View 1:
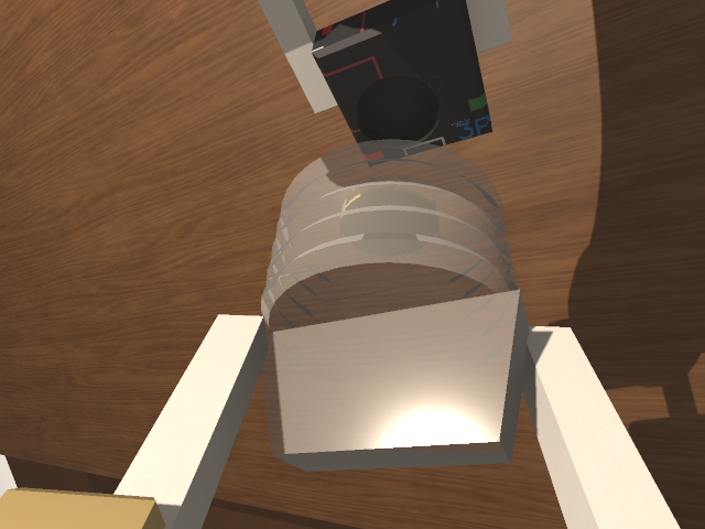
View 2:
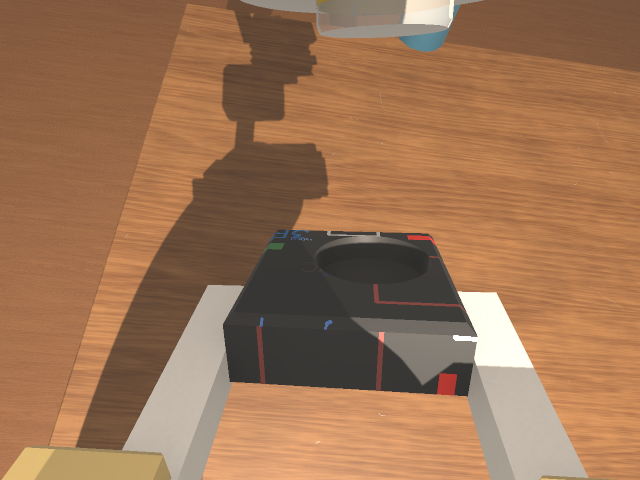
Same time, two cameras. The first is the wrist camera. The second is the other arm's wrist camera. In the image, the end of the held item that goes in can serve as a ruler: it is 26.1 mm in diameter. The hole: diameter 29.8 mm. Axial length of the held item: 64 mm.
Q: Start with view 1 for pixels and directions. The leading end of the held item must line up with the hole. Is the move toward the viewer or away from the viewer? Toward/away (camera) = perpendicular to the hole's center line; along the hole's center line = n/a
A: Away
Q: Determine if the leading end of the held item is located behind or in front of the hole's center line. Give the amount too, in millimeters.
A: In front, 5.2 mm
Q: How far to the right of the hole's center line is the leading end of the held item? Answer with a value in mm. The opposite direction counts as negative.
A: -1.8
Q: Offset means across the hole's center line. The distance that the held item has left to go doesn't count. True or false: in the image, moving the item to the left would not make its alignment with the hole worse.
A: False
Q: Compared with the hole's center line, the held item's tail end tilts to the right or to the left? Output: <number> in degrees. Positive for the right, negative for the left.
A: +1
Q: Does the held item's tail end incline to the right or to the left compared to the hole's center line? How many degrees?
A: Right, 1°
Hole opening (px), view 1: (397, 115)
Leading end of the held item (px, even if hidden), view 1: (389, 210)
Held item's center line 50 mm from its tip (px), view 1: (388, 385)
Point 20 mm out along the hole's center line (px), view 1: (396, 151)
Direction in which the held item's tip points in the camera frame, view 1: [0.05, -0.80, 0.60]
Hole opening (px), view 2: (371, 256)
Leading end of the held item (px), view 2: (382, 32)
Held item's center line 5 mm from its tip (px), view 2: (383, 2)
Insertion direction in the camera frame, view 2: [0.01, 0.93, 0.37]
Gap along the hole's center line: 51.3 mm
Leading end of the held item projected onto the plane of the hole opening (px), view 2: (372, 266)
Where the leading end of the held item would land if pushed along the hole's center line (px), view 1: (392, 102)
